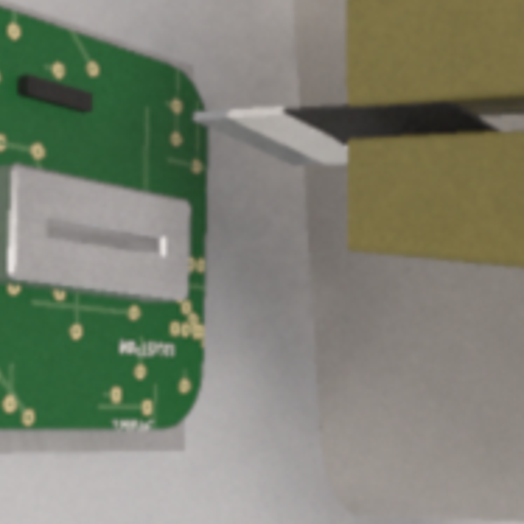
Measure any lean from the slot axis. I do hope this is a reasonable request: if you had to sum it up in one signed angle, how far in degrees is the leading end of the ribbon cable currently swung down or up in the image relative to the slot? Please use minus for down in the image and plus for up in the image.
+3°

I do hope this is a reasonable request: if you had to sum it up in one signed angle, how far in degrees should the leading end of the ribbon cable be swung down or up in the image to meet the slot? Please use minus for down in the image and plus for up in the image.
-3°

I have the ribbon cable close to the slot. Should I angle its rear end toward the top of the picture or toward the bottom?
Top

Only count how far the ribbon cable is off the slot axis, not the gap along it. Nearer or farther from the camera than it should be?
farther

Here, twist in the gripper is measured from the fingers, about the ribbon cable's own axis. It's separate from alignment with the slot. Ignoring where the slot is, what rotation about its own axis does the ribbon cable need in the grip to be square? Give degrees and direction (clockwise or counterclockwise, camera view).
12° counterclockwise

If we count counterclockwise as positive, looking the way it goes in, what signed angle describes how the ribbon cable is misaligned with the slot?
-6°

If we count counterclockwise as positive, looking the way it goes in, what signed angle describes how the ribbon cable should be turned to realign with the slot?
6°

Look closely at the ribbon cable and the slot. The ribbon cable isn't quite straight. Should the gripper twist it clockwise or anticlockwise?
anticlockwise

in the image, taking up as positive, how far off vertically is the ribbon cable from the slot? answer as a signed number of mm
+8 mm
